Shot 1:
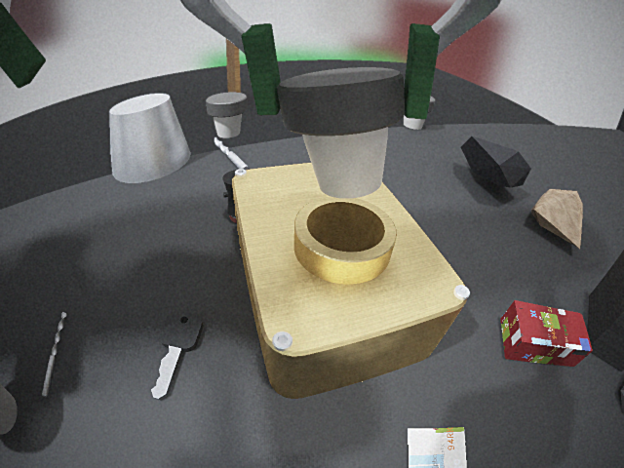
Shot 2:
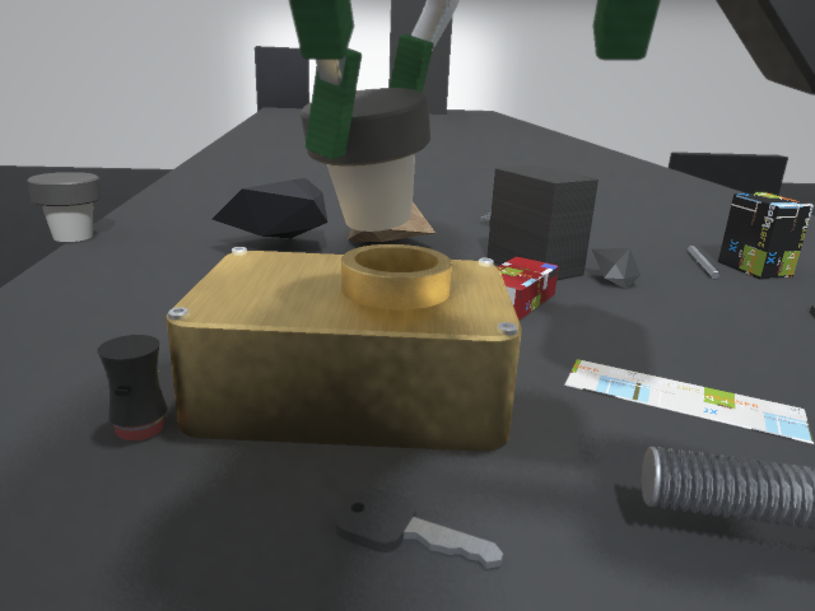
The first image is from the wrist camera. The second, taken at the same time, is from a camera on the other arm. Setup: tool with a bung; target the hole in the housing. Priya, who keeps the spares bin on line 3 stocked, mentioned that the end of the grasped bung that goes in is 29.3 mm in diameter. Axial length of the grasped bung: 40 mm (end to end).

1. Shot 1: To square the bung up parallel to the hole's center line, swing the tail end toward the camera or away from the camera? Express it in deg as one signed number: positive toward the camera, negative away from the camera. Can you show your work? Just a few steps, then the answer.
Leading end at (350, 182)
30 mm back along its center line: (342, 104)
If it were straight, that would be at (360, 105)
The difference has a component of 1.2 px away from the camera
At about 0.85 px/mm, that's 1.2 / 0.85 = 1.4 mm
Its tail end leans asin(1.4 / 30) = 3° that way, so its leading end points toward the camera
Final answer: +3

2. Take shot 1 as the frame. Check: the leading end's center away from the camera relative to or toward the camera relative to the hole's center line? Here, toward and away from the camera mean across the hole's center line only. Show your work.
Shot 1: leading end at (350, 182), hole at (346, 224)
Shot 2: leading end at (378, 217), hole at (396, 259)
Let g be the gap along the axis, d the offset away from shot 1's camera, and s the offset to the right in shot 1
s ≈ -0.7 mm
In shot 1 it looks 15.7 mm out along the axis: 0.78 g + 0.62 d = 15.7
In shot 2 it looks -6.8 mm across the axis (right is positive): -0.88 d + 0.48 s = -6.8
Solving: g = 14.3 mm, d = 7.3 mm
Final answer: away

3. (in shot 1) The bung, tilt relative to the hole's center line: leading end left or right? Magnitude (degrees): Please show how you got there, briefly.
Leading end at (350, 182)
30 mm back along its center line: (342, 104)
If it were straight, that would be at (360, 105)
The difference has a component of 18.4 px left
At about 3.04 px/mm, that's 18.4 / 3.04 = 6.1 mm
Its tail end leans asin(6.1 / 30) = 12° that way, so its leading end points right
Final answer: right, 12 degrees
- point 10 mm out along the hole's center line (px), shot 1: (349, 203)
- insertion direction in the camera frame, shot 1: [-0.05, 0.76, 0.65]
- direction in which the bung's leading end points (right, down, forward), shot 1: [0.14, 0.80, 0.58]
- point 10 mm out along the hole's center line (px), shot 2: (397, 231)
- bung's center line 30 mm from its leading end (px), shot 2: (367, 132)
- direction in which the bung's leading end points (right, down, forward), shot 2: [0.10, 0.86, 0.51]
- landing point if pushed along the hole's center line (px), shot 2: (377, 256)
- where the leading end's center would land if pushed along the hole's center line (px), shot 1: (346, 212)

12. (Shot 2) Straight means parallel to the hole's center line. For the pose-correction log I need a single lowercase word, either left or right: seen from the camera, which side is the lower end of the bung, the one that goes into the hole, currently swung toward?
right

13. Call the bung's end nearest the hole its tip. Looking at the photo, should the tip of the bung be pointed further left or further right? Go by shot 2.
It should be pointed further left.
